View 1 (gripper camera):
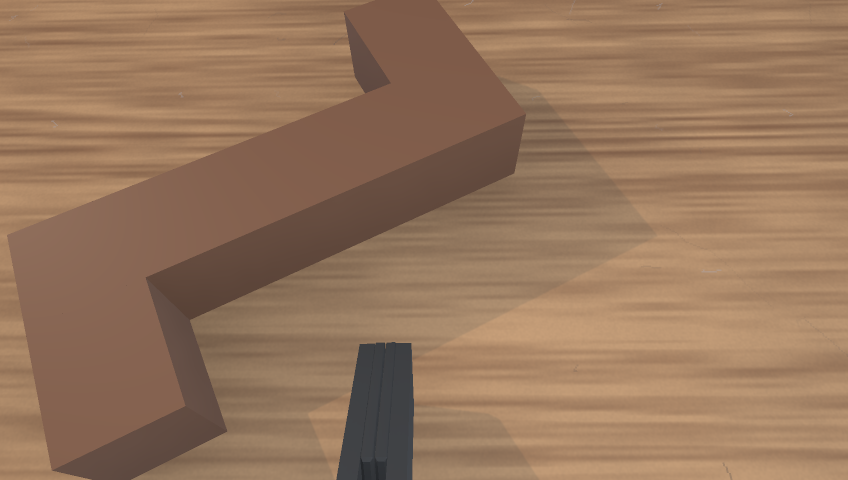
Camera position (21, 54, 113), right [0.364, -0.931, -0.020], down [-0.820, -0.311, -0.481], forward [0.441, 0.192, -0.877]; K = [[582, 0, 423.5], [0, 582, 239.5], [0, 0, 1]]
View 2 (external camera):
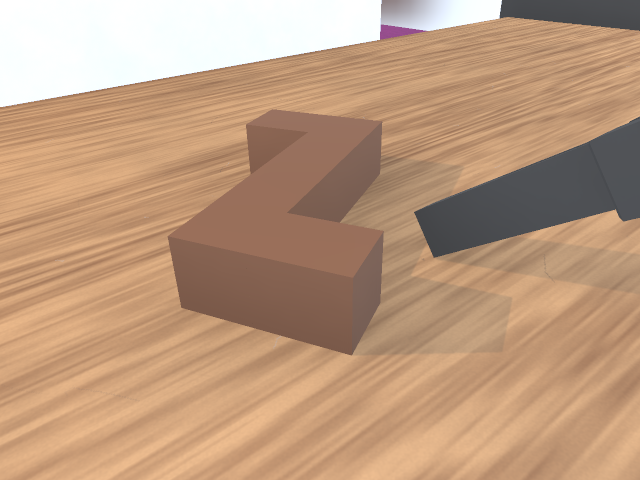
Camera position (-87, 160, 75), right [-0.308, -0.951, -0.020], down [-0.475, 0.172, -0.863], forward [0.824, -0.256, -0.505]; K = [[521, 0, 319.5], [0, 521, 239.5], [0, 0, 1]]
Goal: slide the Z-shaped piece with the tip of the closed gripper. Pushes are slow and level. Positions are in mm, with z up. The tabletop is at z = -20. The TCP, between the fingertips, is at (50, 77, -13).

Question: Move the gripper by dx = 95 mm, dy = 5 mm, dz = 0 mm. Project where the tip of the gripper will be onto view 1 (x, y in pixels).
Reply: (501, 68)

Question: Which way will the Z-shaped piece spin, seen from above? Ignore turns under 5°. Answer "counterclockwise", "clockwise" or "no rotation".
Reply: counterclockwise

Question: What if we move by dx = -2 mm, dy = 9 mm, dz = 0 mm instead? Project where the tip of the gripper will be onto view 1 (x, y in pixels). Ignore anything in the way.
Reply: (347, 365)

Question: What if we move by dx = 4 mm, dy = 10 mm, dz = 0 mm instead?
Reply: (354, 341)
